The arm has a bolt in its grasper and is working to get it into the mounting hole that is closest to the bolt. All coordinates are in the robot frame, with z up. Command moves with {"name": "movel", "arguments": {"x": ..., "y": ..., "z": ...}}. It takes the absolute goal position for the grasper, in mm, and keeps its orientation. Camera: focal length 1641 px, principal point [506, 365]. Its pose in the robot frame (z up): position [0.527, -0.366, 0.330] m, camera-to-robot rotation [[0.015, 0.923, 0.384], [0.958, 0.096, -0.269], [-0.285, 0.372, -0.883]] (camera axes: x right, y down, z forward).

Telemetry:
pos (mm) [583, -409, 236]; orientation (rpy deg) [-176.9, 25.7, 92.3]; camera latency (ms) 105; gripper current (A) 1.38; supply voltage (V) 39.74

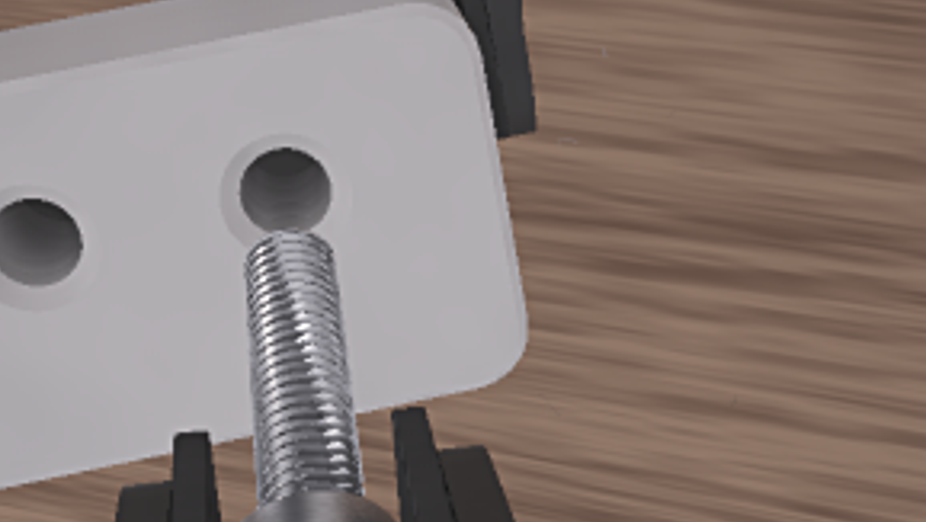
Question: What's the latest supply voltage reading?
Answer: 39.74 V
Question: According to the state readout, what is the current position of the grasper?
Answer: [583, -409, 236]
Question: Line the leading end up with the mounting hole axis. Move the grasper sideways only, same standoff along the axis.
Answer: {"name": "movel", "arguments": {"x": 582, "y": -409, "z": 236}}
